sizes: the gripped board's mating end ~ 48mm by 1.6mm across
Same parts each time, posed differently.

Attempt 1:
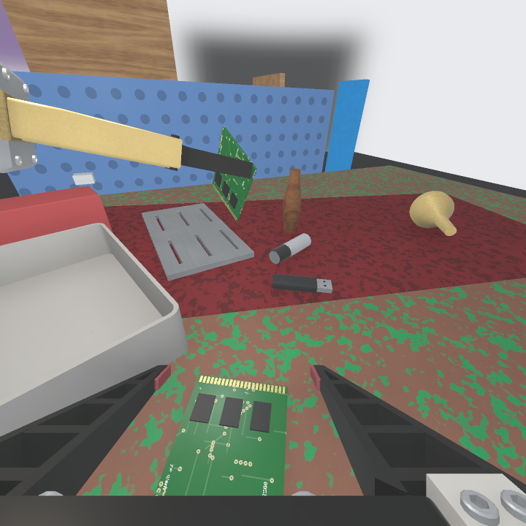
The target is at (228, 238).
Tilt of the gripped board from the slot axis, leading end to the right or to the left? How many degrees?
left, 13°
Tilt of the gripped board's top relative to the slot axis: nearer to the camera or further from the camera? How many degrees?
nearer, 28°
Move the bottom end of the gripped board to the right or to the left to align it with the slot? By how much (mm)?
right, 1.1 mm
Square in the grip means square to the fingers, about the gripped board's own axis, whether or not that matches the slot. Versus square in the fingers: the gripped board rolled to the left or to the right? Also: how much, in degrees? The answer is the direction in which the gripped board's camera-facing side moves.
right, 11°
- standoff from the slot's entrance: 37.0 mm

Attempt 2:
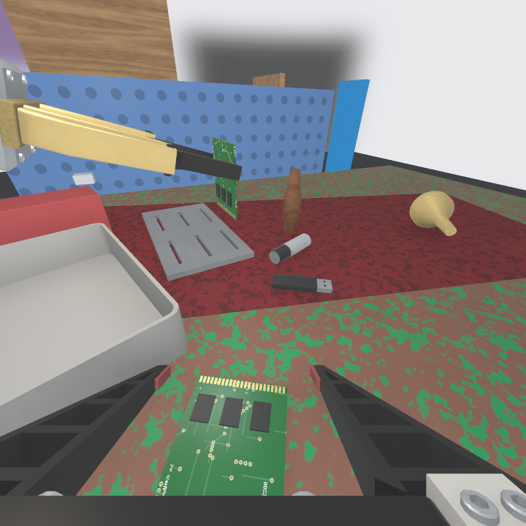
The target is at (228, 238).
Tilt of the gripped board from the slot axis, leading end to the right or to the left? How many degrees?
left, 1°
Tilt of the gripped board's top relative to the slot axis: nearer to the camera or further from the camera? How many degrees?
0°
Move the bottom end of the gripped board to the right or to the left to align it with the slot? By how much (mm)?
left, 0.1 mm
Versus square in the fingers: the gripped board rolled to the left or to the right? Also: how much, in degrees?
0°
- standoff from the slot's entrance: 29.5 mm

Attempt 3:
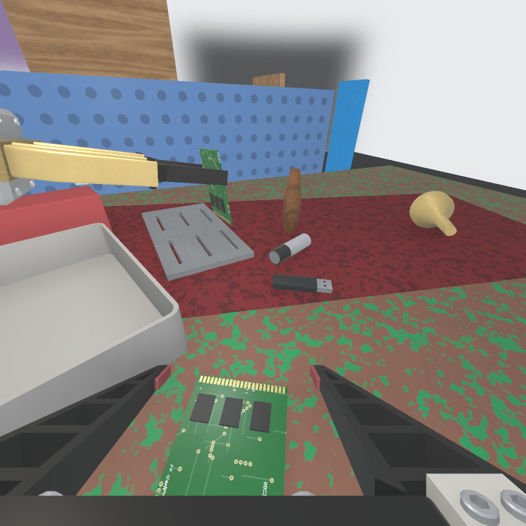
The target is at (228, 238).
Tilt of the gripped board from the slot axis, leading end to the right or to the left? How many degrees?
right, 8°
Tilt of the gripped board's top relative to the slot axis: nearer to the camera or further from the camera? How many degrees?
further, 4°
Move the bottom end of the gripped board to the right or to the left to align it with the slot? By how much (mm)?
right, 4.4 mm
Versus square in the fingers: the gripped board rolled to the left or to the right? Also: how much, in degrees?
0°
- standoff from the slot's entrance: 23.1 mm

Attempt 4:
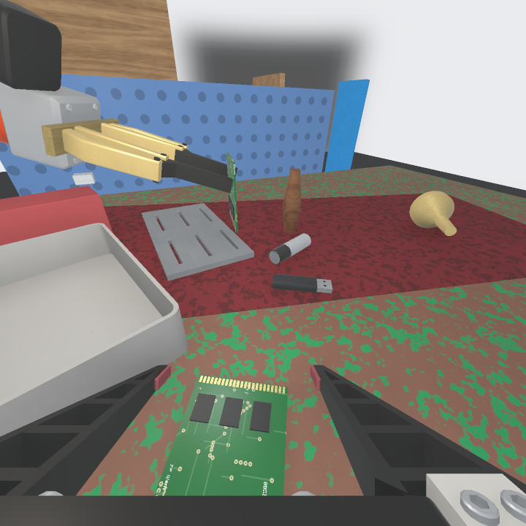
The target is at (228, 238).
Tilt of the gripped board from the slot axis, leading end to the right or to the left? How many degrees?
0°
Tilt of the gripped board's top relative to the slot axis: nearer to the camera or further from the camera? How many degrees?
0°
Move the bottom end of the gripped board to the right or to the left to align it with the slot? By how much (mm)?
left, 6.5 mm
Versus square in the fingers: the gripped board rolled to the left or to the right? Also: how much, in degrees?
right, 13°
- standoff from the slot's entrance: 16.7 mm

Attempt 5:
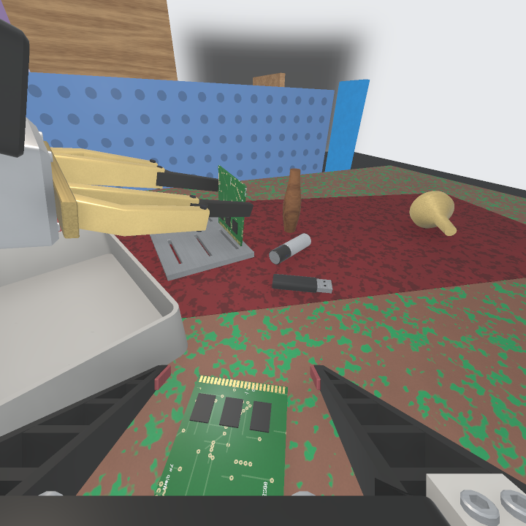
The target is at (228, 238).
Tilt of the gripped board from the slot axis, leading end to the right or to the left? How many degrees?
left, 4°
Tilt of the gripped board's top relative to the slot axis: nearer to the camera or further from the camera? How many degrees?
nearer, 8°
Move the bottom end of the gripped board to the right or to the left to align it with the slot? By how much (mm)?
left, 1.9 mm
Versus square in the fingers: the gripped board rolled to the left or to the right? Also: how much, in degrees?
left, 4°
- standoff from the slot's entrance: 4.1 mm

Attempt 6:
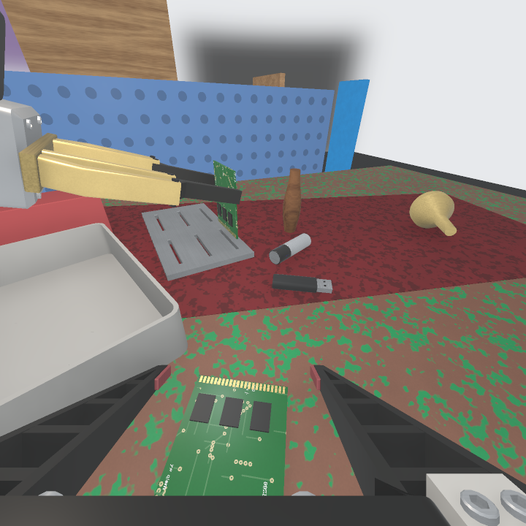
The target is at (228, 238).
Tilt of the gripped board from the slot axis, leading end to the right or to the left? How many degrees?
0°
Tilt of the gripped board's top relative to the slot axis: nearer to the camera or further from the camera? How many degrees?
0°
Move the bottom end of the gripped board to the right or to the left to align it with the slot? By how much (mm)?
0.0 mm
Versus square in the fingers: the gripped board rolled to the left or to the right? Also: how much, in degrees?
0°
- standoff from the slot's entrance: 9.9 mm

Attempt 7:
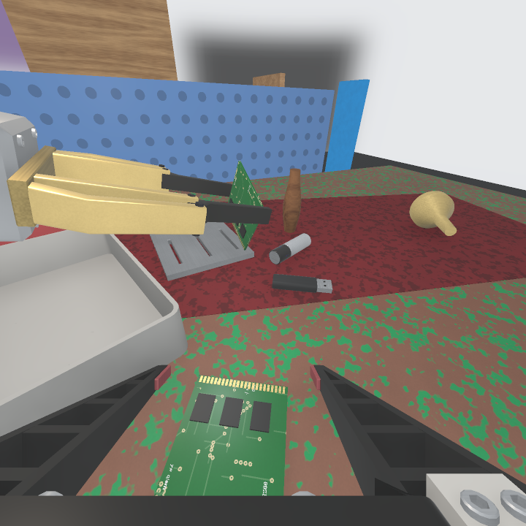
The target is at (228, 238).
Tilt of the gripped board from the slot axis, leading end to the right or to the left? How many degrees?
left, 12°
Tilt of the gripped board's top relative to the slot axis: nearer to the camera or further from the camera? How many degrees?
nearer, 31°
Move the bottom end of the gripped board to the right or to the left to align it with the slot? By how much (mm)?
left, 8.0 mm
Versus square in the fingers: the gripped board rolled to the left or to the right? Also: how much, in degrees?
0°
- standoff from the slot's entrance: 15.8 mm

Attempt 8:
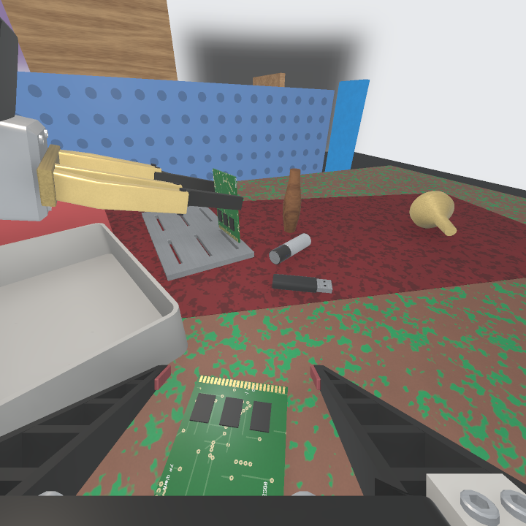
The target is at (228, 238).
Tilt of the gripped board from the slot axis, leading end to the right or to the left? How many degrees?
right, 1°
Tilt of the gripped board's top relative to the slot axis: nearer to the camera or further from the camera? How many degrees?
further, 3°
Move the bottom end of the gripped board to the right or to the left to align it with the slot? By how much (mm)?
left, 1.1 mm
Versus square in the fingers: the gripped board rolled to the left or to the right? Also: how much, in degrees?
0°
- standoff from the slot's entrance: 2.9 mm
